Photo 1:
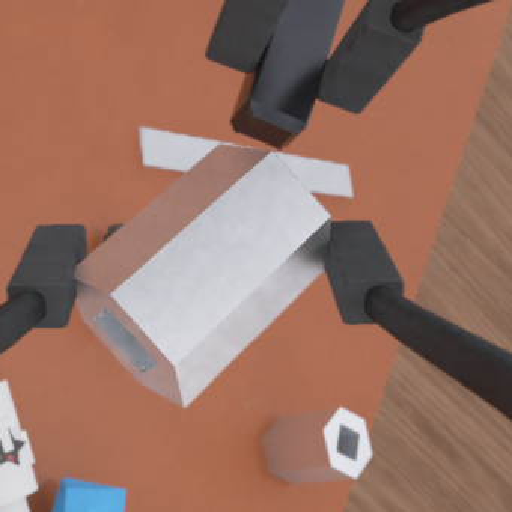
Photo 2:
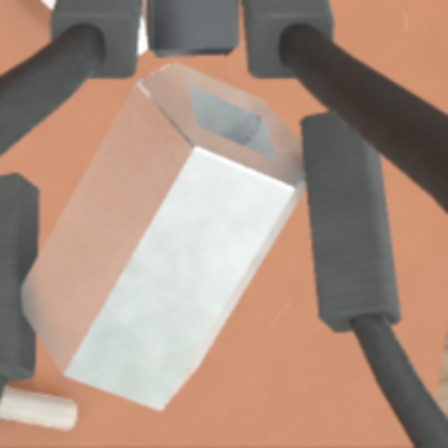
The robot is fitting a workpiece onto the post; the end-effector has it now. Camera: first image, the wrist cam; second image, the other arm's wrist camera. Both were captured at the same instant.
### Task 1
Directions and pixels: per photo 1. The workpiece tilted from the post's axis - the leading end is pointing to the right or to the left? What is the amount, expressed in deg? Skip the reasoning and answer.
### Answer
right, 27°

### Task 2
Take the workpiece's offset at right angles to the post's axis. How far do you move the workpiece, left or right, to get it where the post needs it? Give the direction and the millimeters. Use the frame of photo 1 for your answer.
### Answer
5.9 mm left

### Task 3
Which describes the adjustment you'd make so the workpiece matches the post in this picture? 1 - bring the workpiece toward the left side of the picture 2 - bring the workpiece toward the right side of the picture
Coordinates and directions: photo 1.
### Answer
1

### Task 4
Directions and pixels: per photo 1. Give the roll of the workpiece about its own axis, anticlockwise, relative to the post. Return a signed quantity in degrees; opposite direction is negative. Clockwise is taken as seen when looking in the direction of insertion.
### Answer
-1

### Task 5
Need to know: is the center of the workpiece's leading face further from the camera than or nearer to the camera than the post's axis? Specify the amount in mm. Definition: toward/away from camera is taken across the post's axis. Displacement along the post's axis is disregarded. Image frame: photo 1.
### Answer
further, 1.7 mm

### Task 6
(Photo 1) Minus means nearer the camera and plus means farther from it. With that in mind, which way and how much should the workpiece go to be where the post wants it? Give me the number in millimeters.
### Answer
-1.7 mm

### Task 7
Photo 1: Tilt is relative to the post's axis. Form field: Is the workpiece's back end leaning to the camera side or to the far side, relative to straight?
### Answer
The back end leans 7° to the camera side.

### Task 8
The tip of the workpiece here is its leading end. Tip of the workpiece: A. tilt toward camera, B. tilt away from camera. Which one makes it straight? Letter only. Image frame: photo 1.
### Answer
A
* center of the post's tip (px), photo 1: (265, 132)
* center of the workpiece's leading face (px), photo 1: (275, 203)
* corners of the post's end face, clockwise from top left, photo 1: (249, 112), (299, 133), (280, 151), (232, 131)
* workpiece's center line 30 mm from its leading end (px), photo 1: (164, 305)
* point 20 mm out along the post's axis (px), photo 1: (235, 224)
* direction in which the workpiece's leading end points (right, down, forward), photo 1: [0.70, -0.61, 0.37]
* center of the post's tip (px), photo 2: (189, 43)
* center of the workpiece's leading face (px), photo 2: (231, 121)
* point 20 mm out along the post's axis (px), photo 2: (189, 168)
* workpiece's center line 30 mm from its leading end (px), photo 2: (136, 284)
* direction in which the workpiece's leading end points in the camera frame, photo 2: [0.47, -0.85, -0.23]
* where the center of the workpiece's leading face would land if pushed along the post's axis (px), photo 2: (232, 40)
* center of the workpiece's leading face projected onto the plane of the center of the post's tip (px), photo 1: (292, 144)
